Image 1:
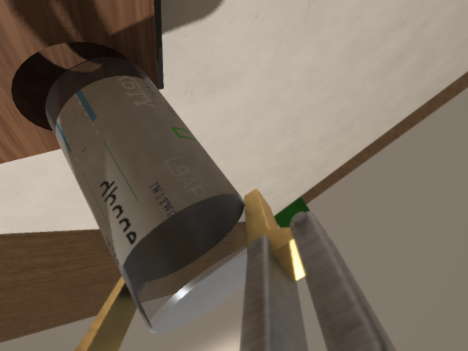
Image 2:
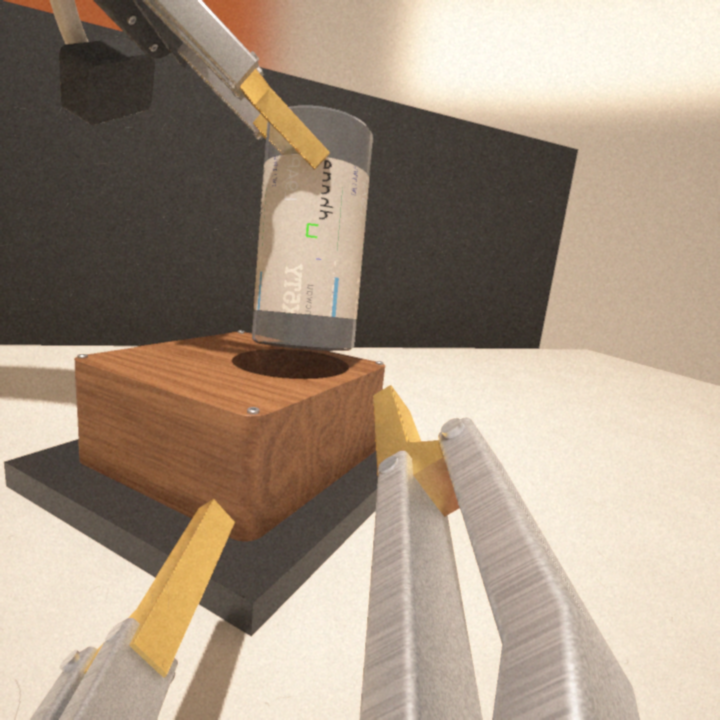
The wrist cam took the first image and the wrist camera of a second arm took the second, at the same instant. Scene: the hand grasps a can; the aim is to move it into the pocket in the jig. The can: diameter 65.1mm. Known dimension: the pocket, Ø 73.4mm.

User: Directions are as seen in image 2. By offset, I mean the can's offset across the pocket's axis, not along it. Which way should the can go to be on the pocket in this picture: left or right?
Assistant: left

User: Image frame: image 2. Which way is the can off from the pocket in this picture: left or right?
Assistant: right

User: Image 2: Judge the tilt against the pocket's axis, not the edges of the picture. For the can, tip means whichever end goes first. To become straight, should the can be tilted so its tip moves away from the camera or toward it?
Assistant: It should be tilted so its tip moves away from the camera.

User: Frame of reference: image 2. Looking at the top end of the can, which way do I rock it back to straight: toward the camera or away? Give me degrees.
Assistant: Toward the camera, 9°

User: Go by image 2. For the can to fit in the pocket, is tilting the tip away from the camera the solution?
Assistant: Yes

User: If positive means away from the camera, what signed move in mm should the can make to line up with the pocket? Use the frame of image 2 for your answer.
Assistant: -7.0 mm
